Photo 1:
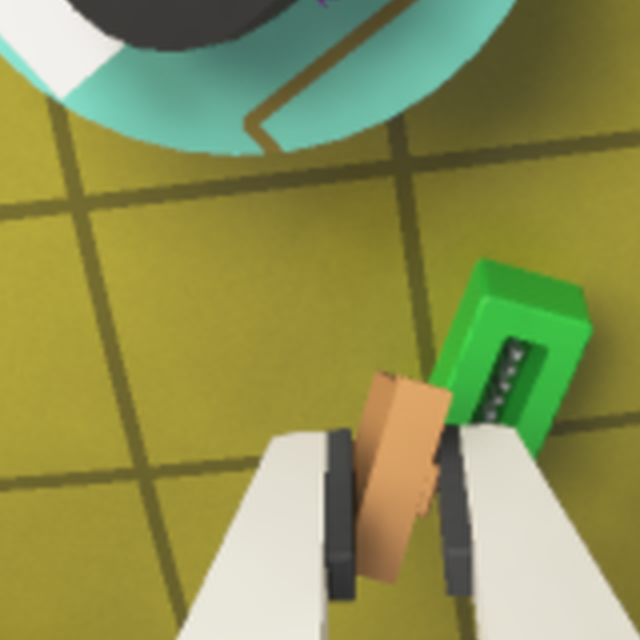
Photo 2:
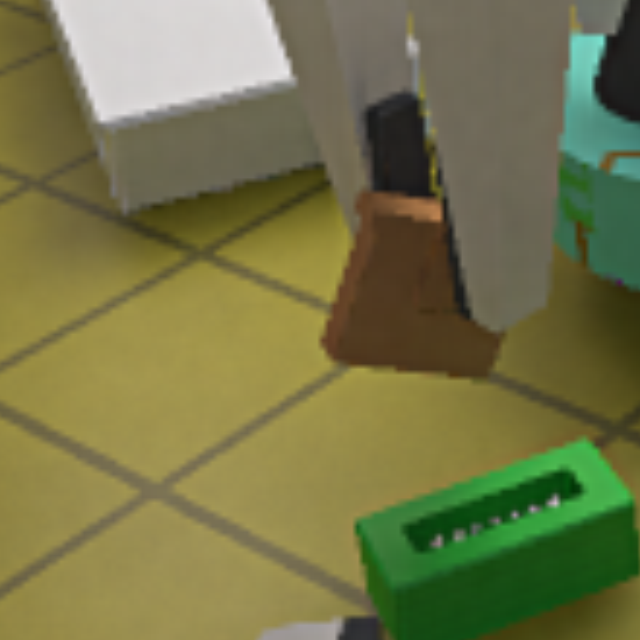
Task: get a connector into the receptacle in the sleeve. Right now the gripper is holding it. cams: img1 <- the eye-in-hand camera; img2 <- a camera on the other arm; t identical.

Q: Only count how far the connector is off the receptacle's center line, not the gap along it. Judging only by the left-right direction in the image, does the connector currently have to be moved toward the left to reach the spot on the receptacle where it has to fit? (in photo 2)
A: No
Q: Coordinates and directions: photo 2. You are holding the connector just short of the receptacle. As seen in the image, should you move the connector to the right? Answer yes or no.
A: Yes
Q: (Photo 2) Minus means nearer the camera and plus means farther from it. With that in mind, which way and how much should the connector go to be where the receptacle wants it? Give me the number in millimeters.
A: -12.2 mm
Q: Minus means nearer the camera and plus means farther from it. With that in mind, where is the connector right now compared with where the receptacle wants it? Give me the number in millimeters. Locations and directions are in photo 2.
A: +12.2 mm
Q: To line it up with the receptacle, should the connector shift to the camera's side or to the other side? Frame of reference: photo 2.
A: the camera's side
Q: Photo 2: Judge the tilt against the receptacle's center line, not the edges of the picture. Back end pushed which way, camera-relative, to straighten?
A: Toward the camera.
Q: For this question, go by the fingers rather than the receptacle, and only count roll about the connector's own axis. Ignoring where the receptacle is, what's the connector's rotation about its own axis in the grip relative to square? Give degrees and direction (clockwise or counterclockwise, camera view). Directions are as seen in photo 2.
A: 19° clockwise
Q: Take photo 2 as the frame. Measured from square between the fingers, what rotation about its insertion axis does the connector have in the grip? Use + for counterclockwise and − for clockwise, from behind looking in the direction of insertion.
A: -19°
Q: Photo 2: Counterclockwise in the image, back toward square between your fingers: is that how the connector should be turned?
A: Yes
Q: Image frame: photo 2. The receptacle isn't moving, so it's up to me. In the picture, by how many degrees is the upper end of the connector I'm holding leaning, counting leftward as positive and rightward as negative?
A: -26°
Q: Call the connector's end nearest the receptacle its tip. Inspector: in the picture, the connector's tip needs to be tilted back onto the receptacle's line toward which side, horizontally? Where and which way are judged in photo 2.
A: Right
